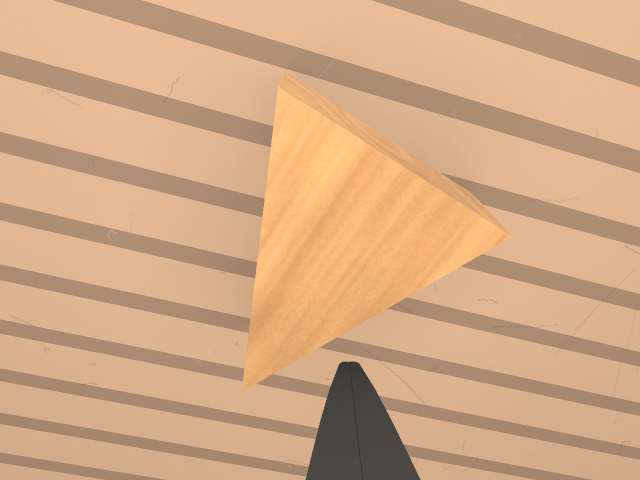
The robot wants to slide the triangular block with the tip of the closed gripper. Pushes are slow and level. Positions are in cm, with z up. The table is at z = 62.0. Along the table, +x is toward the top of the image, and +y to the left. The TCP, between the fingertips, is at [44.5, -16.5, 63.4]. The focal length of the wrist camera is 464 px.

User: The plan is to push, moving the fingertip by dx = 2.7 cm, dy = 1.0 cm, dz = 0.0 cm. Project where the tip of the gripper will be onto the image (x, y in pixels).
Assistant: [312, 285]

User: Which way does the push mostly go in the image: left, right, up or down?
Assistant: up

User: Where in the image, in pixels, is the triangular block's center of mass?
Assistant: [337, 228]

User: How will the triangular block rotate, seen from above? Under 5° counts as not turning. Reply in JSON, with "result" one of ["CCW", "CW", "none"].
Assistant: {"result": "CW"}

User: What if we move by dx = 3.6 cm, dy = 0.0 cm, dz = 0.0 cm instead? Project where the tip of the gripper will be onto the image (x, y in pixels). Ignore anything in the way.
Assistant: [352, 255]

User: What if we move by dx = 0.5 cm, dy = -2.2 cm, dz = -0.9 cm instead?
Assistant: [419, 331]

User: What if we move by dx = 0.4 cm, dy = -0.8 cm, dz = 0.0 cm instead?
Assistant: [377, 353]
